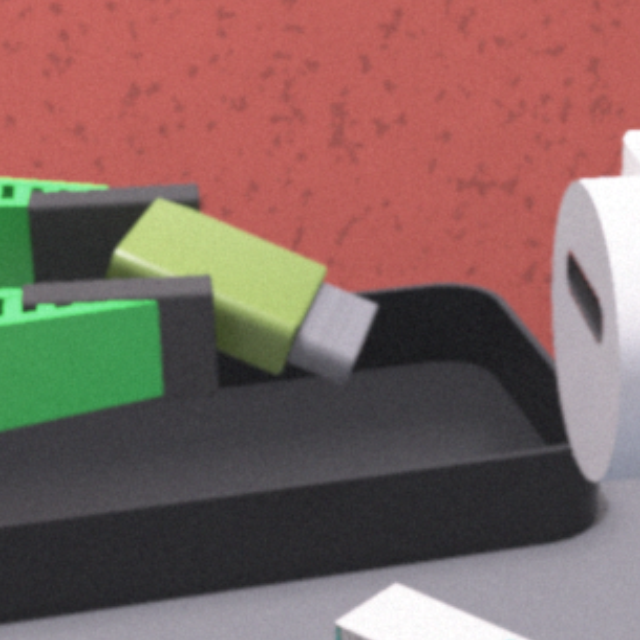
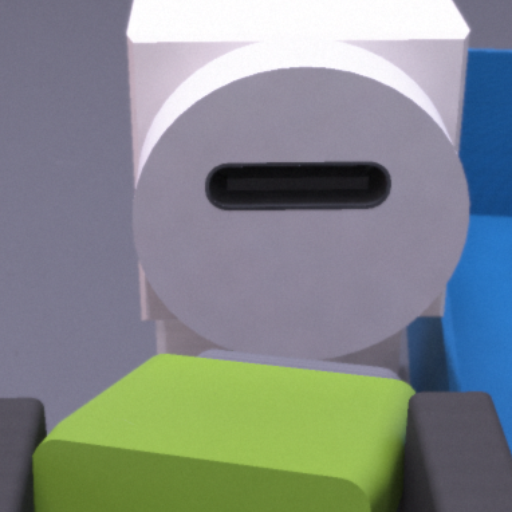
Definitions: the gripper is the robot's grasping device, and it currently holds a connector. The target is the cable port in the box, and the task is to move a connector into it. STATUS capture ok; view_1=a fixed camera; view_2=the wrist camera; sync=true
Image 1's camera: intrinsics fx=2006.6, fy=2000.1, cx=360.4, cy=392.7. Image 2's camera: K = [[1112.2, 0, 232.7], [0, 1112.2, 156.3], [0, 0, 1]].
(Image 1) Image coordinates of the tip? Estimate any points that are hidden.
(361, 344)

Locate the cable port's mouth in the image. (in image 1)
(584, 295)

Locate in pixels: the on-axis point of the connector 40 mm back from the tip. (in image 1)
(158, 258)

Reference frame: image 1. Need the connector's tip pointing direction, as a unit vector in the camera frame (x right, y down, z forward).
[0.92, 0.39, 0.01]

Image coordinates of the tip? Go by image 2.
(296, 384)

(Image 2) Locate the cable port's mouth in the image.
(298, 186)

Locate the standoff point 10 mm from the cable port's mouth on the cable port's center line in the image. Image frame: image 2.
(302, 216)

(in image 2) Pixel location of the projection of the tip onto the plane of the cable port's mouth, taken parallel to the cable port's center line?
(280, 230)

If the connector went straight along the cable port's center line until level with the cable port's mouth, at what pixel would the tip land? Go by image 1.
(579, 330)

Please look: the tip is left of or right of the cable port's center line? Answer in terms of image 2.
left

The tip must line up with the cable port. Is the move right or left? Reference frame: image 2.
right

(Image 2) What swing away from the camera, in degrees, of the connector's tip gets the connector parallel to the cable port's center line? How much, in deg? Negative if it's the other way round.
-24

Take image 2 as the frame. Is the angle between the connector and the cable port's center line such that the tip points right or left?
right

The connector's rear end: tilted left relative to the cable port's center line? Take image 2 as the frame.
yes

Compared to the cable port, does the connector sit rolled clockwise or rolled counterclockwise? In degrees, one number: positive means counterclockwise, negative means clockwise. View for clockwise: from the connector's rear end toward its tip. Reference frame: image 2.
0

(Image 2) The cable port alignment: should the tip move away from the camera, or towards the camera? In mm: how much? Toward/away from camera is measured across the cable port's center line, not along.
towards, 7.8 mm

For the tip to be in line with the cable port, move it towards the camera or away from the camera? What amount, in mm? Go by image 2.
towards, 7.8 mm

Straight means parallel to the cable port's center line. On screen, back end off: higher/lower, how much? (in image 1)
Higher, 27°

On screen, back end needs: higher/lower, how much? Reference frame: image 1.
Lower, 27°
